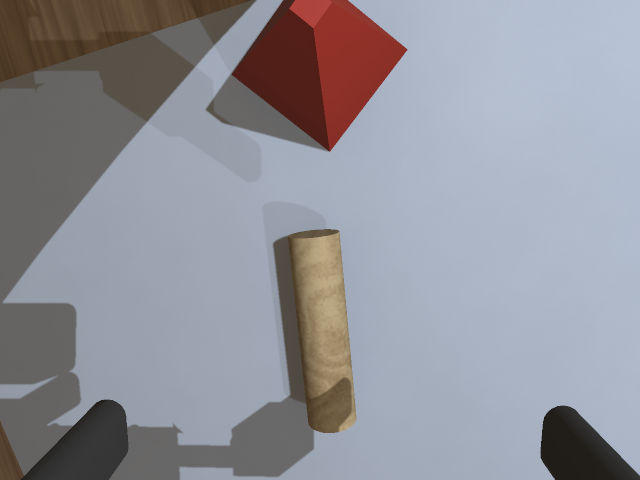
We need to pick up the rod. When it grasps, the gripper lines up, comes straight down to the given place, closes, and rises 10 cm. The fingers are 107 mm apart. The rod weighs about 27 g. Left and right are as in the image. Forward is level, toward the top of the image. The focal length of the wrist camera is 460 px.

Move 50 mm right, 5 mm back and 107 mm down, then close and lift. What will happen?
A finger hits the rod on the way in.

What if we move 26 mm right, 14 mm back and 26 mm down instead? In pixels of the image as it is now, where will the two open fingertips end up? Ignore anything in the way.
[248, 423] and [583, 428]

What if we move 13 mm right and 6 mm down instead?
[185, 417] and [579, 423]

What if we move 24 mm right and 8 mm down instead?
[226, 413] and [615, 419]

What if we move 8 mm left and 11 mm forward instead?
[95, 390] and [511, 395]
